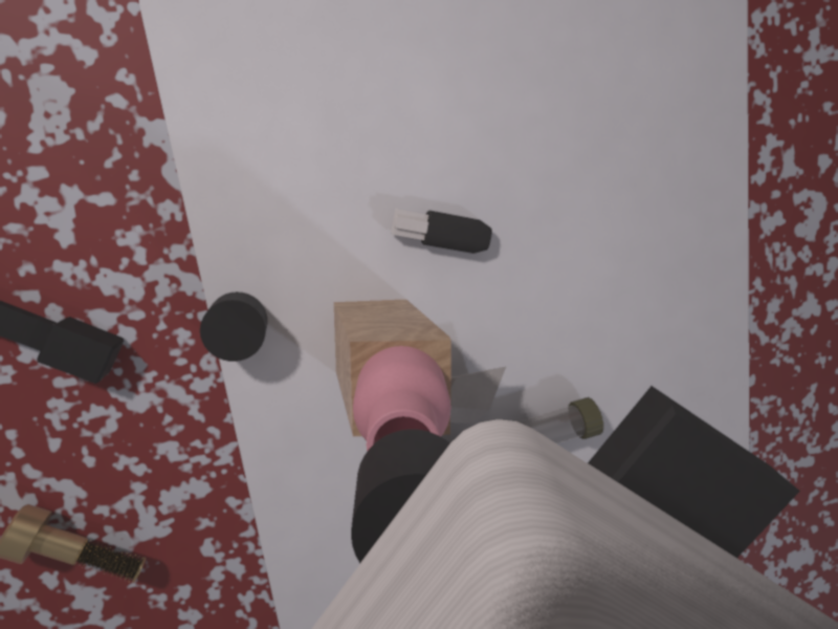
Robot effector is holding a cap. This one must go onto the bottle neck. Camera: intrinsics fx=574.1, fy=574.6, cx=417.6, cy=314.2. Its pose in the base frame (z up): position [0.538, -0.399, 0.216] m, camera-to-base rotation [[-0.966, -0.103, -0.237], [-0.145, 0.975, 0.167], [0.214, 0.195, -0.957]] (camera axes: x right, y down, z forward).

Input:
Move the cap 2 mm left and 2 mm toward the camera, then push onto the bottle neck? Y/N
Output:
Yes. It's already straight, so go ahead.
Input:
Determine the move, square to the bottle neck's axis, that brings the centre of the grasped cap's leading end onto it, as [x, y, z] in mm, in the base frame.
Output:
[1.9, -1.4, -0.3]
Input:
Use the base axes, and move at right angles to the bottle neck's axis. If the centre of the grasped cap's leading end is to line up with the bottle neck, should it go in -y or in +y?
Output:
-y
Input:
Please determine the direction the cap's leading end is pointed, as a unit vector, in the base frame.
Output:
[-0.16, -0.03, -0.99]
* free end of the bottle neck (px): (403, 445)
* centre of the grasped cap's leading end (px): (411, 479)
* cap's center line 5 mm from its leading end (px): (412, 490)
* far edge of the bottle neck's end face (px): (405, 477)
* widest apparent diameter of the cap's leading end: 109 px
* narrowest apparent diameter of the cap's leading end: 99 px
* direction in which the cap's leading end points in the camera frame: [-0.05, -0.21, 0.98]
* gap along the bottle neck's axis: 17 mm
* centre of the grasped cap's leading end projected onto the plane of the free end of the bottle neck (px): (409, 450)
